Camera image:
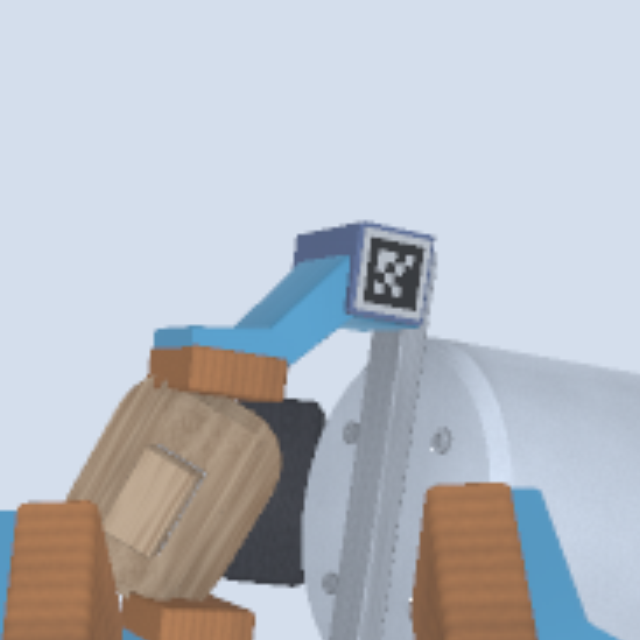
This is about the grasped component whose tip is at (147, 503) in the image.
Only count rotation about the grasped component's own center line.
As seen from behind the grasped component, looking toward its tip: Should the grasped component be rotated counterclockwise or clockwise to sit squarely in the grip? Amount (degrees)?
clockwise, 24 degrees

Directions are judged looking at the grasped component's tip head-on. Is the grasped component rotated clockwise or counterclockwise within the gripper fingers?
clockwise

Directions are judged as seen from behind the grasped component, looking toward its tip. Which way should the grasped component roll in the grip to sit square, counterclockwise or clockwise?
clockwise
